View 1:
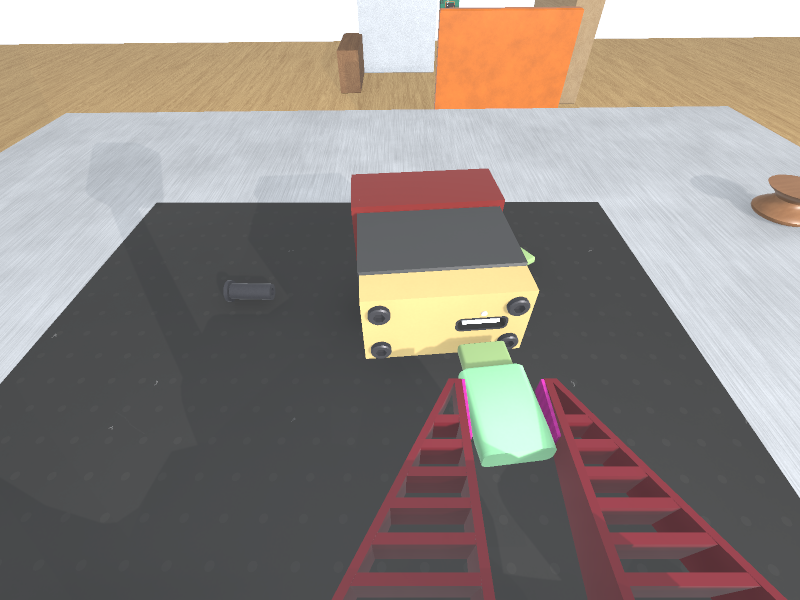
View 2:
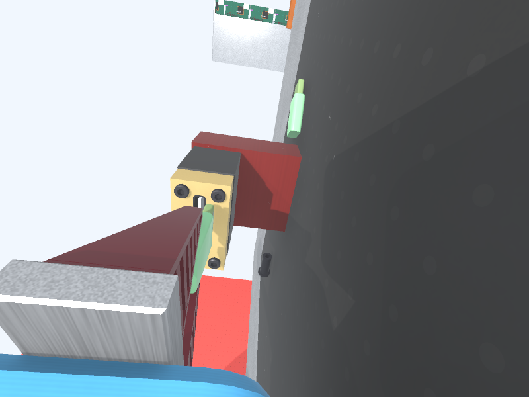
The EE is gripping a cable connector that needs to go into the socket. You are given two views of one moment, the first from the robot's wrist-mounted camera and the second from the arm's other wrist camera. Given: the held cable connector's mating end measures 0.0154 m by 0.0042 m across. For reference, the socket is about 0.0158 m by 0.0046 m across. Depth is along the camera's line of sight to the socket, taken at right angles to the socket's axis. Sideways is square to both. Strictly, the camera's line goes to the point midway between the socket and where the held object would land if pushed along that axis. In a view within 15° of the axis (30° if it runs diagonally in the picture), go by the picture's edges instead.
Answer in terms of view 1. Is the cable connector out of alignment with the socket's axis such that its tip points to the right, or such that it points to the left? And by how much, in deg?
2 deg left

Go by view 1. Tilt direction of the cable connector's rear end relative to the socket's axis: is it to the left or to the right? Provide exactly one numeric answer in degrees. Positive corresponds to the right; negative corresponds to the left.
2

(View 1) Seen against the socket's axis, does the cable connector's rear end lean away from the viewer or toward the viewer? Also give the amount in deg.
0 deg

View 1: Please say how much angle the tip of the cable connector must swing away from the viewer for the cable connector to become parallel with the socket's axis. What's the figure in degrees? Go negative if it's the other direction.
0

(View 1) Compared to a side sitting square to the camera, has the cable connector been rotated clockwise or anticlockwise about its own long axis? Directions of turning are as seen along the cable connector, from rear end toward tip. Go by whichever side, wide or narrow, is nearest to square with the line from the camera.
Clockwise

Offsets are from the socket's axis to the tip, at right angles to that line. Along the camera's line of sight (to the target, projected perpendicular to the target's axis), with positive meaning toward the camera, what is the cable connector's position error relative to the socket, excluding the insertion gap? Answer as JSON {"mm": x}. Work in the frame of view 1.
{"mm": -5.3}
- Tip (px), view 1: (480, 346)
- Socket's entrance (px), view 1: (481, 323)
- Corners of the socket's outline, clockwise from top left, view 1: (458, 320), (507, 317), (504, 326), (456, 330)
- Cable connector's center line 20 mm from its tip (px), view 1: (499, 399)
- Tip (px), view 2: (209, 218)
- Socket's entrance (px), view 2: (199, 210)
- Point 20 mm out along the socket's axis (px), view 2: (188, 235)
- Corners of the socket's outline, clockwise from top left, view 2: (194, 196), (204, 197), (203, 224), (194, 223)
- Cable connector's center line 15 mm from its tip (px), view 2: (201, 236)
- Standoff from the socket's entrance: 4.5 mm
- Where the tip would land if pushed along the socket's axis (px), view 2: (210, 212)
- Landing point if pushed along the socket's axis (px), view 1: (477, 335)
